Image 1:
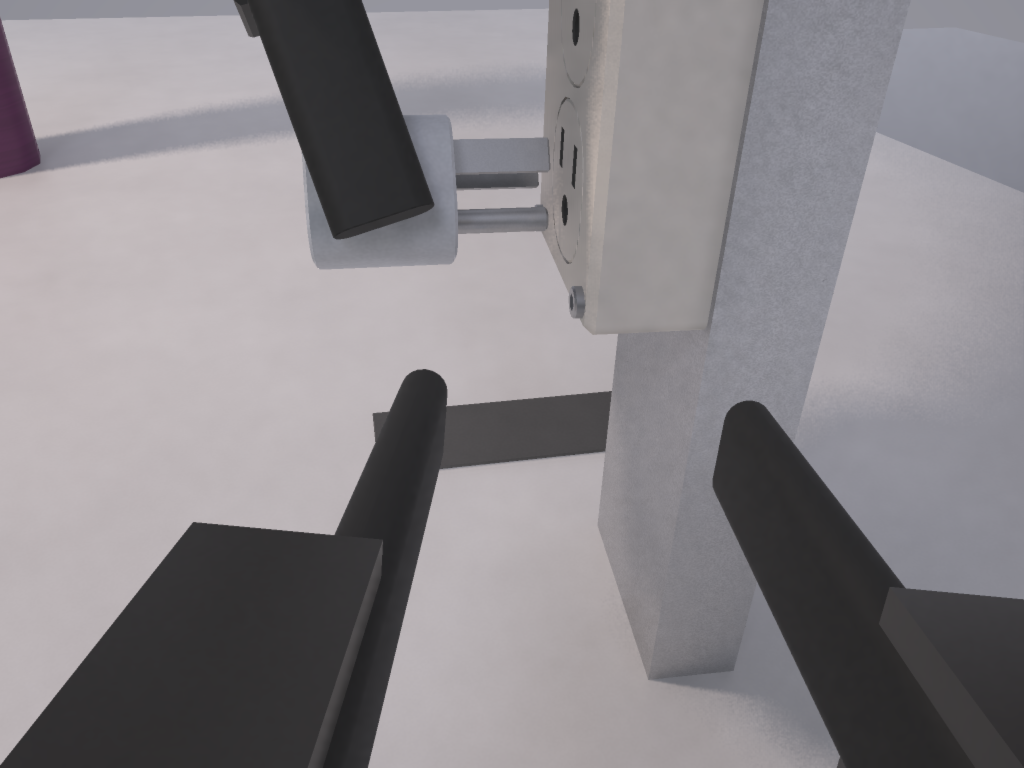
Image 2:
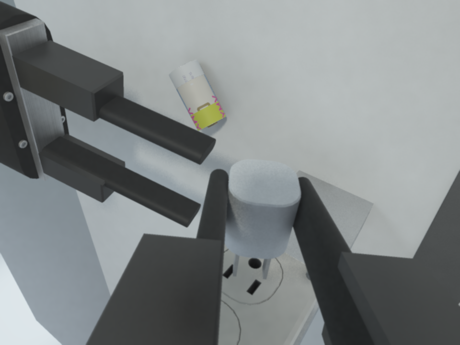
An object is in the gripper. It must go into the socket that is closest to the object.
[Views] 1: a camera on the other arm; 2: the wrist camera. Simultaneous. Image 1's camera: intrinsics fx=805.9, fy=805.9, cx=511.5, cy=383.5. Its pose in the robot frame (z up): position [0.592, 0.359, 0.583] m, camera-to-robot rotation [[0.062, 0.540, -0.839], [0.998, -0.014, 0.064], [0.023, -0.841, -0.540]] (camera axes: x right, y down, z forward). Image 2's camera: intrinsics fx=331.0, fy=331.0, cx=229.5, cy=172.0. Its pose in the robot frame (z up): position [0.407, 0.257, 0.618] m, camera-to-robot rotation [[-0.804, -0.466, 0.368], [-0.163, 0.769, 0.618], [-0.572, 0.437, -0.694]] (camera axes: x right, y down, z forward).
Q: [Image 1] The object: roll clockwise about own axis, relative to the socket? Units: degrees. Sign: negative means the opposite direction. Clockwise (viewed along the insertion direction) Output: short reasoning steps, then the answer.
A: Across its tip, its midline runs from (542, 148) to (547, 230)
Matched to the socket, that would run from (546, 148) to (543, 228)
So it's rolled about 32° counterclockwise
So: -32
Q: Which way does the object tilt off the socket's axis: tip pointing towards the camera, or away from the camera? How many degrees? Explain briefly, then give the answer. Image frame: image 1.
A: If it were straight, the object would be seen about 80° from end-on
It's seen about 79° from end-on
Its back end leans 80 - 79 = 1° towards the camera, so its tip points away from the camera
So: Away, 1 degree
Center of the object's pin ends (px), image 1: (544, 189)
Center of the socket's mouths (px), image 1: (566, 182)
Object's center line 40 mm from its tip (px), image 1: (341, 195)
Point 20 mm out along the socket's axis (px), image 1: (467, 184)
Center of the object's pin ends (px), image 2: (249, 262)
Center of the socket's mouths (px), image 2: (248, 271)
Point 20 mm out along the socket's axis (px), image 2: (254, 241)
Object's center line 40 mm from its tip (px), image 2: (262, 192)
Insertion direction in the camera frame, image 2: [-0.10, 0.80, 0.59]
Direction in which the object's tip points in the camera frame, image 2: [-0.09, 0.81, 0.58]
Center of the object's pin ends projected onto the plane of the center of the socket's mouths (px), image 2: (248, 269)
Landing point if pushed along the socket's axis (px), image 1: (566, 188)
